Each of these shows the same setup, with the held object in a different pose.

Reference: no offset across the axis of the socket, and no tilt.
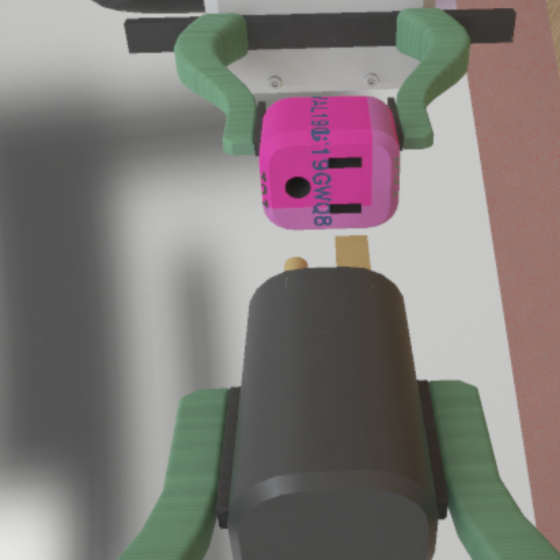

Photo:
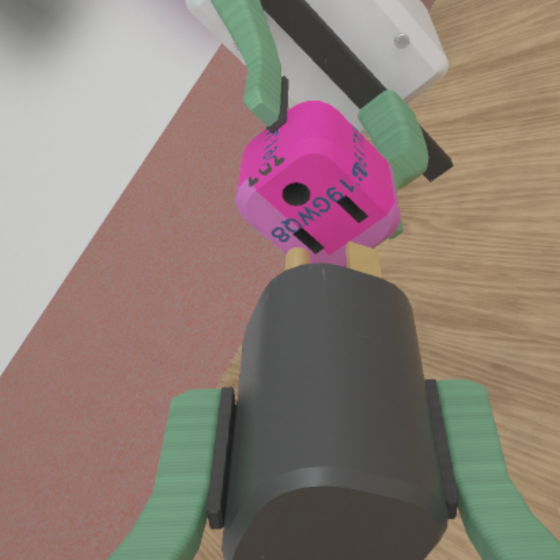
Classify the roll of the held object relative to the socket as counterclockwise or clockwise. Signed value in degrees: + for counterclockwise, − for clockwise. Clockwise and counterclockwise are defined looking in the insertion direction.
27
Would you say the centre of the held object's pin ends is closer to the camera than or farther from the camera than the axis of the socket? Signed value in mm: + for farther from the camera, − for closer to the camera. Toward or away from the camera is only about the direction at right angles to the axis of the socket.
2.2
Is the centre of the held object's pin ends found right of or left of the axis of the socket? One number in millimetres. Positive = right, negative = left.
2.0
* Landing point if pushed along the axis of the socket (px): (324, 219)
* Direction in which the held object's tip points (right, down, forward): [-0.04, -0.55, 0.83]

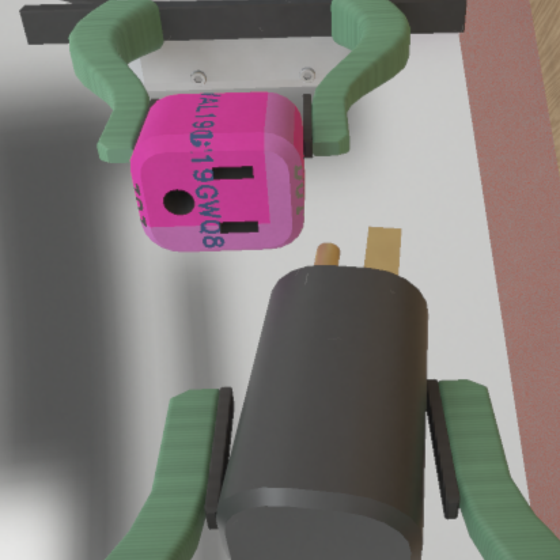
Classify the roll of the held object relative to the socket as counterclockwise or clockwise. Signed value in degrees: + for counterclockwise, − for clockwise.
0
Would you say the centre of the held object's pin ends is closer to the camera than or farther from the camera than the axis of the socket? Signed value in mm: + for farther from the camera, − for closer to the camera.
7.7
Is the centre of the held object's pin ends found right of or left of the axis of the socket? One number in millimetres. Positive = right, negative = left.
29.4
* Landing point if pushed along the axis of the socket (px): (357, 239)
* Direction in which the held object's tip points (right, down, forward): [0.11, -0.63, 0.77]

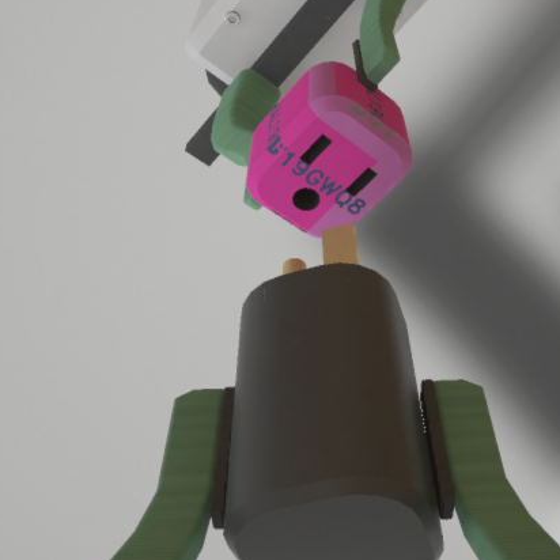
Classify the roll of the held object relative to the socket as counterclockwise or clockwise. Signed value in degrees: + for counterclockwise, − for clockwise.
-33
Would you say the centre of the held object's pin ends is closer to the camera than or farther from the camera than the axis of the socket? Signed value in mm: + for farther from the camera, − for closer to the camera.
6.1
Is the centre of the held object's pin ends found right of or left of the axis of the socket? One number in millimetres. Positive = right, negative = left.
-0.6
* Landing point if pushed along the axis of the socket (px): (321, 205)
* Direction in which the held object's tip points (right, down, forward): [-0.05, -0.59, 0.81]

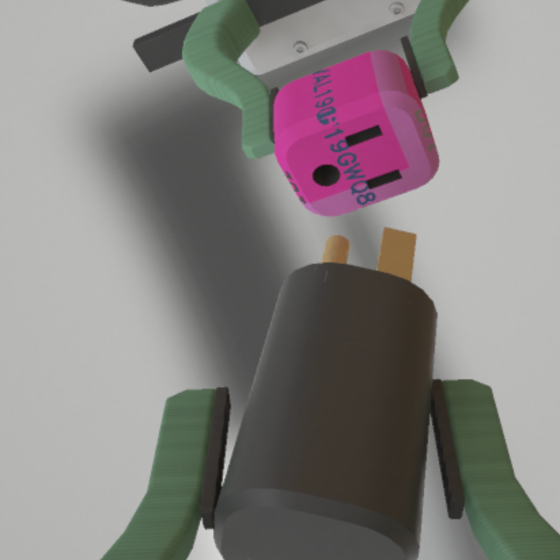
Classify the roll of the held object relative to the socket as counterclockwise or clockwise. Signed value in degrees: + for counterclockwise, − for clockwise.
-30
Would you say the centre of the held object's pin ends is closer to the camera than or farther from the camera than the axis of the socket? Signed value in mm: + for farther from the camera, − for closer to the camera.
4.6
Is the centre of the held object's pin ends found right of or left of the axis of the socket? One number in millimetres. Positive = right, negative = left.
0.8
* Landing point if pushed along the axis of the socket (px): (357, 182)
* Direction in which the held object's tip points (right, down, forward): [0.16, -0.65, 0.75]

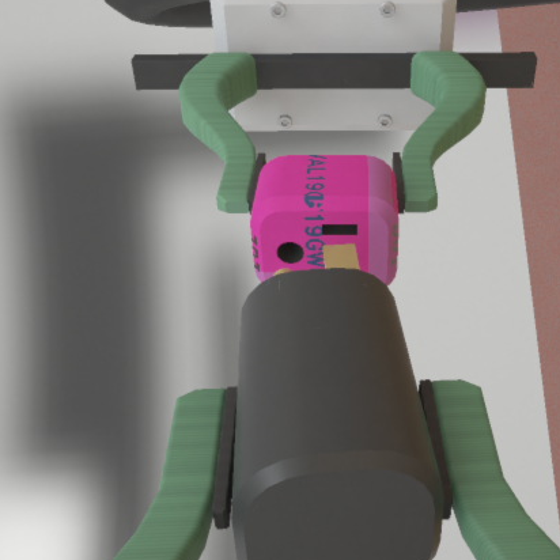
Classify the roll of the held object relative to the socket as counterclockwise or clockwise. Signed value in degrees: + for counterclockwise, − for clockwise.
0
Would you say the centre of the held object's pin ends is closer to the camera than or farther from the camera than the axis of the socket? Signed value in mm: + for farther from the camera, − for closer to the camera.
-4.9
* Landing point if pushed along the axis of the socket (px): (317, 235)
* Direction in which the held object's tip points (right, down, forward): [-0.09, -0.48, 0.87]

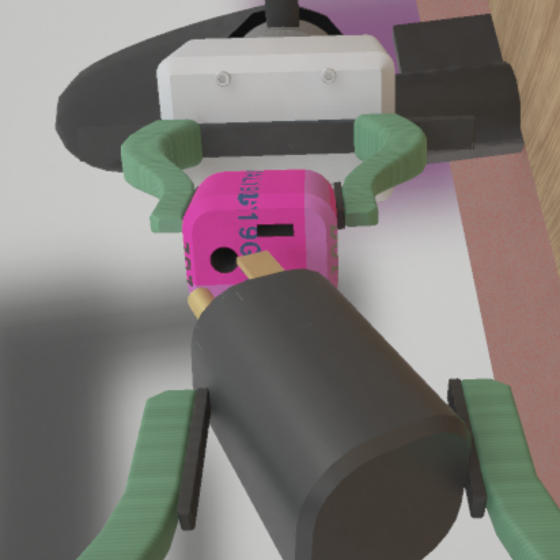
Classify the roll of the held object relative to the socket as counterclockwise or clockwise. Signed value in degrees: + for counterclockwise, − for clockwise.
-2
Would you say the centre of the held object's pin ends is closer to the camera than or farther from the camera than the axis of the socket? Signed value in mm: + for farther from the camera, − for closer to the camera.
2.6
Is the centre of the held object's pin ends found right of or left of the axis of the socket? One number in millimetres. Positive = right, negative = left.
-3.6
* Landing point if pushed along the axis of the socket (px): (233, 266)
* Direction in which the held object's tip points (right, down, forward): [-0.49, -0.41, 0.77]
